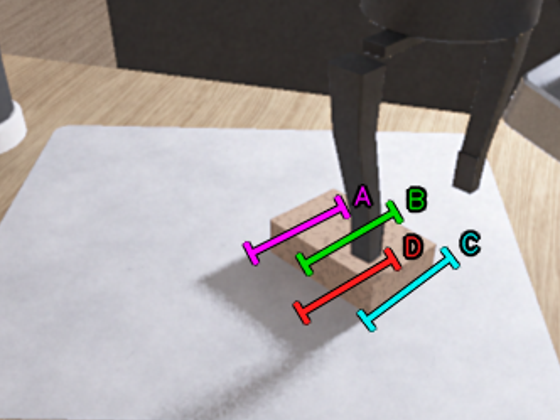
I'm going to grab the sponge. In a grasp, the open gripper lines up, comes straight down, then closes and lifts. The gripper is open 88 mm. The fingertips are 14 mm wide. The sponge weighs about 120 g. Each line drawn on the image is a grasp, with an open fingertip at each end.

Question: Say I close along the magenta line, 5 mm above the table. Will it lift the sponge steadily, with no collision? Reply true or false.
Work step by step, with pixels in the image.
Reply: Open fingertips: [251, 253] and [342, 207]
Way in: clear.
The fingers overlap it by 22 mm from their tips.
Width at the pads: 60 mm
Once gripped, the pads press on it head-on.
Weight: about 120 g
Center of mass: [350, 247], 46 mm horizontally from the middle of where it's gripped
The pads can hold that.
Answer: true
